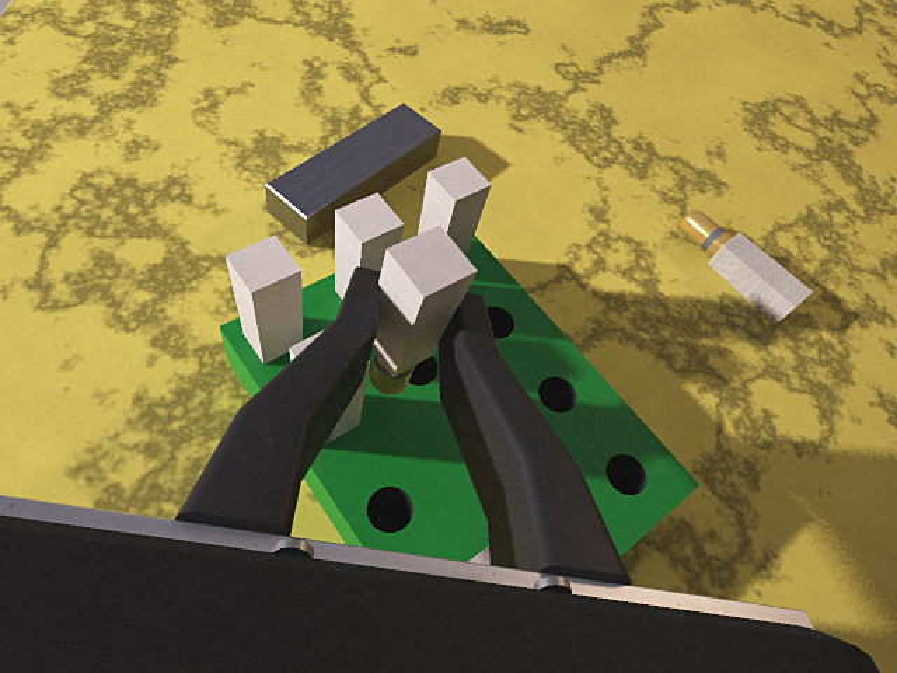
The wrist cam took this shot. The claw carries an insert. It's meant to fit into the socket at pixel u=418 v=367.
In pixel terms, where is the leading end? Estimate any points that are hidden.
(387, 381)
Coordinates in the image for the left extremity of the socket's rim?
(398, 362)
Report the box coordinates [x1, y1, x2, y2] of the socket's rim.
[397, 349, 438, 385]
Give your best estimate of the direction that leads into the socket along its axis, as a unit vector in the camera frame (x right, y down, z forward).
[-0.17, 0.52, 0.84]
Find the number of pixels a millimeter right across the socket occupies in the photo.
3.3
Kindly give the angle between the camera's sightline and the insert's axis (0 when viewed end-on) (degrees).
27°
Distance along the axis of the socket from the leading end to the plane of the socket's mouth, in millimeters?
10.9 mm
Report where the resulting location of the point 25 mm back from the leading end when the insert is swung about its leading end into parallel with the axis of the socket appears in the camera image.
(396, 335)
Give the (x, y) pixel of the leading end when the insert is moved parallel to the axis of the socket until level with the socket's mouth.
(384, 398)
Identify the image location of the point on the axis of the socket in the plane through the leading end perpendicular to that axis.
(423, 349)
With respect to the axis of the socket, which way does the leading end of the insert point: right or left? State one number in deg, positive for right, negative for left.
-4
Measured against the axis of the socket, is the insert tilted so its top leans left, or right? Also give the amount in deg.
Right, 4°
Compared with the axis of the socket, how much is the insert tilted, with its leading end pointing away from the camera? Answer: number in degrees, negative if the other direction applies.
1
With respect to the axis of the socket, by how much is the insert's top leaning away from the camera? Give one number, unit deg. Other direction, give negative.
-1
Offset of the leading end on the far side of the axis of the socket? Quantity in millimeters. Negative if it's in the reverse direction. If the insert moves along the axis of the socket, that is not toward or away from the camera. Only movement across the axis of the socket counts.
-12.8
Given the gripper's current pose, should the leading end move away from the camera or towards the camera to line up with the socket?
Away
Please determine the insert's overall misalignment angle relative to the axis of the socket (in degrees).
4°
